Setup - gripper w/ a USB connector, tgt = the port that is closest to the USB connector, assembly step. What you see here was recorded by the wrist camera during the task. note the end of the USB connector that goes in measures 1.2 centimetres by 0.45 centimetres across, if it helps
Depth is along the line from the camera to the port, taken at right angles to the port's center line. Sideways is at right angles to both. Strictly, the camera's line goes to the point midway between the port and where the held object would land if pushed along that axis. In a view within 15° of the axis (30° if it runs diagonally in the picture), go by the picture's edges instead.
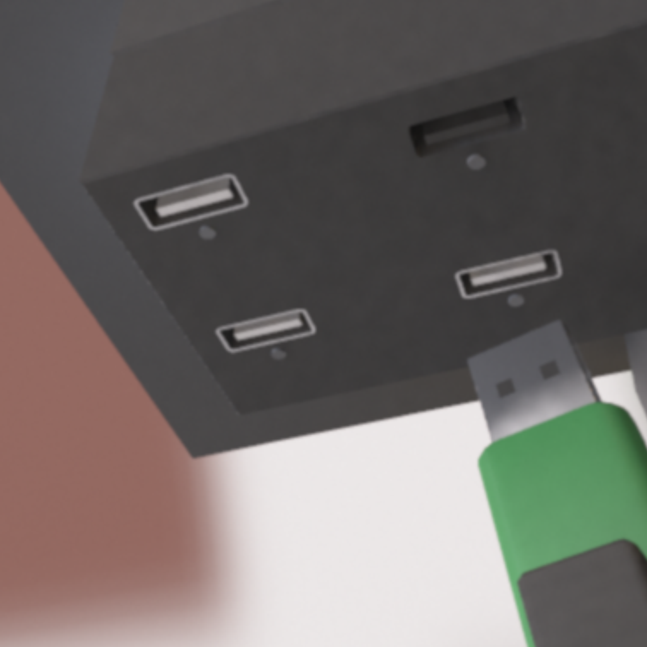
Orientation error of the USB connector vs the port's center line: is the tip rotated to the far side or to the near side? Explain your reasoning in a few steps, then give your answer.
If it were straight, the USB connector would be seen about 56° from end-on
It's seen about 52° from end-on
Its tail end leans 56 - 52 = 4° to the near side, so its tip points to the far side
Final answer: far side
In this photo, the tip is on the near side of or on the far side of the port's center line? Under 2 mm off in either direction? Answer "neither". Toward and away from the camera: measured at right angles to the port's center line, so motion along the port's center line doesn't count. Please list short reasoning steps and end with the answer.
Tip at (520, 348), port at (508, 274)
Gap along the axis ≈ 11.9 mm
Pushed straight in, it lands at (496, 269)
Its miss has a component of 7.5 px to the near side
Scale that way ≈ 5.03 px/mm
Offset = 7.5 / 5.03 = 1.5 mm
Final answer: neither
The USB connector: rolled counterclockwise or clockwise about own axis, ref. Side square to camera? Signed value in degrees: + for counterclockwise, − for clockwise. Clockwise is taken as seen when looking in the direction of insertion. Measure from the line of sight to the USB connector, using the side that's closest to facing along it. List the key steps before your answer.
Across its tip, its midline runs from (474, 368) to (567, 328)
Square to the camera, that would run from (470, 363) to (570, 334)
So it's rolled about 11° counterclockwise
Final answer: 11
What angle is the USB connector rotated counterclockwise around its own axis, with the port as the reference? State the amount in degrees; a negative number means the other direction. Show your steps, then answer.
Across its tip, its midline runs from (474, 368) to (567, 328)
Matched to the port, that would run from (470, 361) to (571, 335)
So it's rolled about 13° counterclockwise
Final answer: 13
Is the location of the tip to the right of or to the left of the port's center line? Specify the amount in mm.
1.3 mm left
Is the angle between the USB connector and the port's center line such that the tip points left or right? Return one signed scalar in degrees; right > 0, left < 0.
-3
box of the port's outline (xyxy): [457, 251, 559, 296]
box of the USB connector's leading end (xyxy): [465, 317, 575, 378]
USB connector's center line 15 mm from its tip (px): (564, 468)
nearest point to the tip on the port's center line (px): (533, 353)
